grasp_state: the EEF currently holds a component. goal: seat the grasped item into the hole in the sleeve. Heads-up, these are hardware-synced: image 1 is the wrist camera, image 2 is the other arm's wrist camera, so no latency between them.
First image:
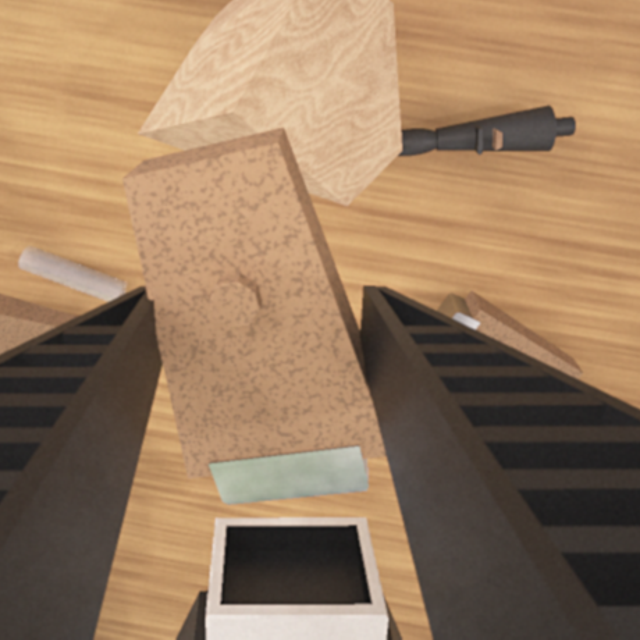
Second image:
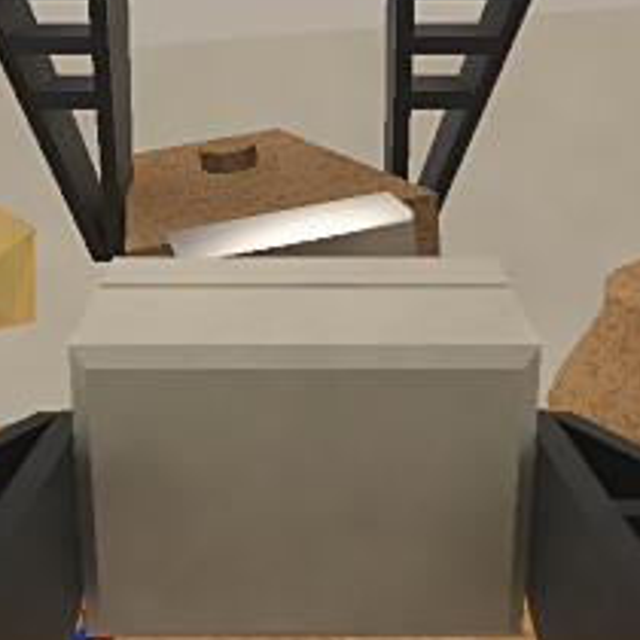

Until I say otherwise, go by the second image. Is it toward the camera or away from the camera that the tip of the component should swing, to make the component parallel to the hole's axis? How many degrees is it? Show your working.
Tip at [308, 310]
50 mm back along its center line: [222, 192]
If it were straight, that would be at [307, 203]
The difference has a component of 13.8 px toward the camera
At about 6.78 px/mm, that's 13.8 / 6.78 = 2.0 mm
Its tail end leans asin(2.0 / 50) = 2° that way, so its tip points away from the camera
Answer: toward, 2°

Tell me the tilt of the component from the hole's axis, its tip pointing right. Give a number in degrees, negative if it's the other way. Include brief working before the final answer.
Tip at [308, 310]
50 mm back along its center line: [222, 192]
If it were straight, that would be at [307, 203]
The difference has a component of 85.3 px left
At about 6.92 px/mm, that's 85.3 / 6.92 = 12.3 mm
Its tail end leans asin(12.3 / 50) = 14° that way, so its tip points right
Answer: 14

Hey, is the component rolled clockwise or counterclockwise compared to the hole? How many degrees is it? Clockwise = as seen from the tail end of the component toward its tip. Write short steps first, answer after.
Across its tip, its midline runs from [196, 333] to [417, 288]
Matched to the hole, that would run from [195, 319] to [417, 301]
So it's rolled about 7° clockwise
Answer: clockwise, 7°

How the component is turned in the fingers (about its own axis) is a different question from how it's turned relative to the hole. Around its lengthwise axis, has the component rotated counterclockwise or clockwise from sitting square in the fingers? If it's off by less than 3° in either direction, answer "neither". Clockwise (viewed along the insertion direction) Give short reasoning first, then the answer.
Across its tip, its midline runs from [196, 333] to [417, 288]
Square in the fingers, that would run from [195, 320] to [417, 300]
So it's rolled about 7° clockwise
Answer: clockwise

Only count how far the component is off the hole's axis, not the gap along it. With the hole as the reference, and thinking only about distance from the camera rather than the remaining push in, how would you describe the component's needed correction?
Closer to the camera

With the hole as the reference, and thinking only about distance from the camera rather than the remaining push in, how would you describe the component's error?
Further from the camera than the target

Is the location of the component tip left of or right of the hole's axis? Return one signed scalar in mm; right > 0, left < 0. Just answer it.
0.4

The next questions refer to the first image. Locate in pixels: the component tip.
[298, 464]

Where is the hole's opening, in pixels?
[293, 561]

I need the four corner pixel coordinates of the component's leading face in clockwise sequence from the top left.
[241, 443], [362, 428], [366, 491], [228, 504]

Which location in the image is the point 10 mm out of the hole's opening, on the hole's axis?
[294, 523]

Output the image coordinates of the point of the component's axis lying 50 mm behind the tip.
[225, 219]

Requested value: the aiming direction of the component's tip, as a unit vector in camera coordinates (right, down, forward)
[0.25, 0.89, 0.39]

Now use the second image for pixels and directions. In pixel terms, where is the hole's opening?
[304, 383]

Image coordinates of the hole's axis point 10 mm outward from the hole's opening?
[304, 345]

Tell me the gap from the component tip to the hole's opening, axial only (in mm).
23.4 mm

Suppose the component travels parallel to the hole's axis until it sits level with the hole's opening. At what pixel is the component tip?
[309, 391]

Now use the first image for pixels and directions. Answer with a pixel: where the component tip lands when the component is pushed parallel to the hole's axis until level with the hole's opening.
[295, 558]

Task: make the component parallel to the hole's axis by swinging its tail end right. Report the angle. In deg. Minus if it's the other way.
14

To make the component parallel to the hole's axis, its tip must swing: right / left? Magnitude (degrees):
left, 14°

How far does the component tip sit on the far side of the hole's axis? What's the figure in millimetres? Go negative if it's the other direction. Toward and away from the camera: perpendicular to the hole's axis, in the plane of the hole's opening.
0.8
